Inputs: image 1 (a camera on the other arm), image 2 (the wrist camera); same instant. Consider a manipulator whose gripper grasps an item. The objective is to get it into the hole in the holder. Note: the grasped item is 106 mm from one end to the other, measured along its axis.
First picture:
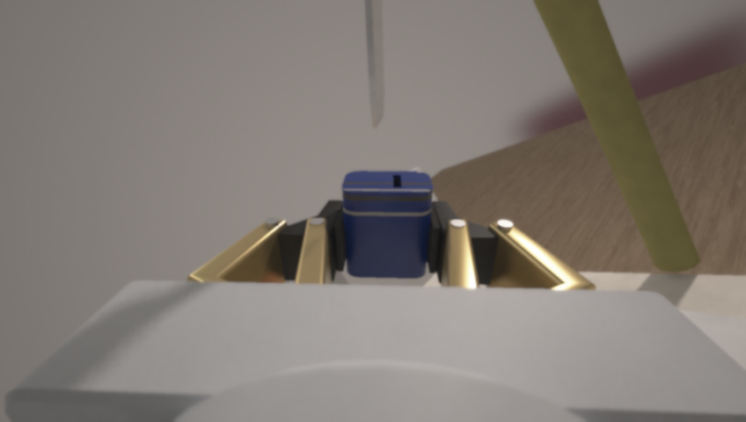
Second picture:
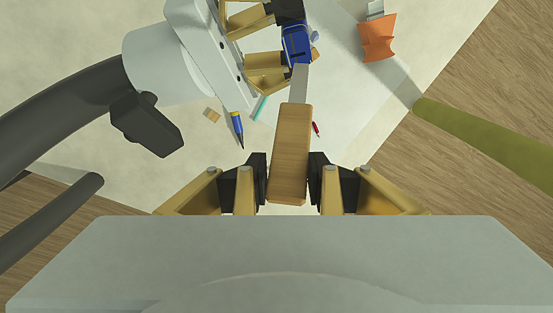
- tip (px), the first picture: x=378, y=122
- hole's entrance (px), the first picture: x=397, y=181
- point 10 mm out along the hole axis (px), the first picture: x=397, y=153
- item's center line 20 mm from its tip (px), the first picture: x=375, y=57
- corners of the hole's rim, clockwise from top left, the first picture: x=392, y=174, x=400, y=174, x=401, y=187, x=393, y=187
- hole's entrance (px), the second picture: x=297, y=54
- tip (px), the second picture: x=301, y=63
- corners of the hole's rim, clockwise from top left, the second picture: x=289, y=55, x=305, y=51, x=305, y=54, x=290, y=58
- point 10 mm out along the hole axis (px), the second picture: x=298, y=63
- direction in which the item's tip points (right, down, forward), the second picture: [0.13, -0.86, 0.50]
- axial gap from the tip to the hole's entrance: 19.7 mm
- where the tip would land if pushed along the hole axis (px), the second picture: x=300, y=46
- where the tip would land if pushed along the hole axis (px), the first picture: x=378, y=177

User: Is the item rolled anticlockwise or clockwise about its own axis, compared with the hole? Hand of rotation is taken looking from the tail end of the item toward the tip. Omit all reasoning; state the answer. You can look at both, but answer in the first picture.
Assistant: clockwise

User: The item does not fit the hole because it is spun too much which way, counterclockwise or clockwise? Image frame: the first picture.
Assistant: clockwise

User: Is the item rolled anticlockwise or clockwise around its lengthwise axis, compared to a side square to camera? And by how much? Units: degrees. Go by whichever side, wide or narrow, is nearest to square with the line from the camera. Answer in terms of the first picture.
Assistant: clockwise, 15°

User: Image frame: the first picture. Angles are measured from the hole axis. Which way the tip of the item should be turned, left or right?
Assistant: It should be turned to the left.

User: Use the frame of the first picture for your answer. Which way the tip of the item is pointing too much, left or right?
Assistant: It points too much to the right.

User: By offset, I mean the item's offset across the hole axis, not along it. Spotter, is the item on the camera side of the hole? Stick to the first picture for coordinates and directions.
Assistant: No

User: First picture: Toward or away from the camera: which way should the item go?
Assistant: Toward the camera

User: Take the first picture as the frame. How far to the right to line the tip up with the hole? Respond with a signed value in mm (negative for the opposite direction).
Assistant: 6.7

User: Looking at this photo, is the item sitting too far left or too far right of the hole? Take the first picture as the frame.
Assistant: It's sitting too far left.

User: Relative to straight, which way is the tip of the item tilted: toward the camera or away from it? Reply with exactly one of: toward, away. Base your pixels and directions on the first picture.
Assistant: away

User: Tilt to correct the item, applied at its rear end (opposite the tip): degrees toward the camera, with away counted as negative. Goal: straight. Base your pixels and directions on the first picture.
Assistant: -7°
